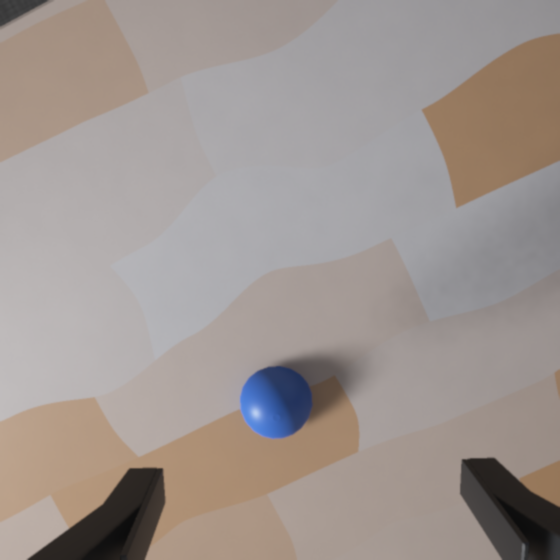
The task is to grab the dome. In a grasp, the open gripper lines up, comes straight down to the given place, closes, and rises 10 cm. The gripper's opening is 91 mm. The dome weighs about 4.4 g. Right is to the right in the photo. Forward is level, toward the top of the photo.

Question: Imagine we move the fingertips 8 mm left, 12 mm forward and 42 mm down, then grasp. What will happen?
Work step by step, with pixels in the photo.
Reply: Open fingertips: (168, 391) and (397, 385)
Their height above the table: 9 mm
Way in: clear.
The fingers overlap it by 5 mm from their tips.
They meet a corner or a slope.
That's too steep for friction to hold.
Answer: It slips out of the fingers as they lift.

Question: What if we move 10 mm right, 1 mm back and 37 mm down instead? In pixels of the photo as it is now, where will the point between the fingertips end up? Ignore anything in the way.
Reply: (330, 423)

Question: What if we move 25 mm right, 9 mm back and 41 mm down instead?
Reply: (364, 437)

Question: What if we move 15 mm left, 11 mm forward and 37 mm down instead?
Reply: (267, 396)
